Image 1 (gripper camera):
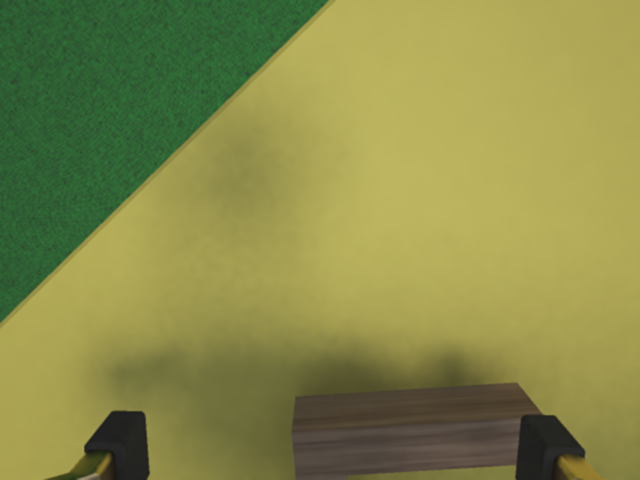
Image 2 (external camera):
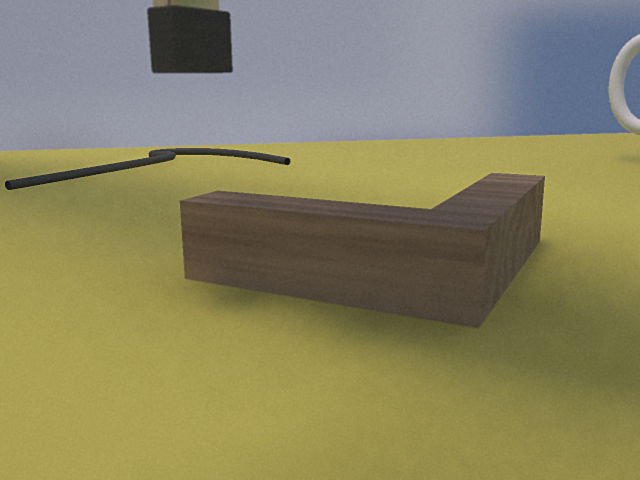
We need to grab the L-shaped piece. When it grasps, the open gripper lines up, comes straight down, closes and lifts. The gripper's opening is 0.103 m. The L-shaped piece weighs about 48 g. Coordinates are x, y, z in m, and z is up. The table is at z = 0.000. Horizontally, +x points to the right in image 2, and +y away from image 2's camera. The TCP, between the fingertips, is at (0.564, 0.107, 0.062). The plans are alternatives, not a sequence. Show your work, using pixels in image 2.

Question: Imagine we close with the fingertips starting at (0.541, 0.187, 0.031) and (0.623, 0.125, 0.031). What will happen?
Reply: Open fingertips: (300, 167) and (626, 198)
Their height above the table: 0.031 m
Way in: clear.
Between the pads: nothing. They close 0.006 m short of it.
Answer: The fingers miss it, and close on air.

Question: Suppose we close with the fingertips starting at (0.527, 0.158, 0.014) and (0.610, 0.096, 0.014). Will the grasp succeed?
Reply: Open fingertips: (253, 236) and (617, 304)
Their height above the table: 0.014 m
Way in: a finger hits the L-shaped piece at (270, 196).
Answer: No
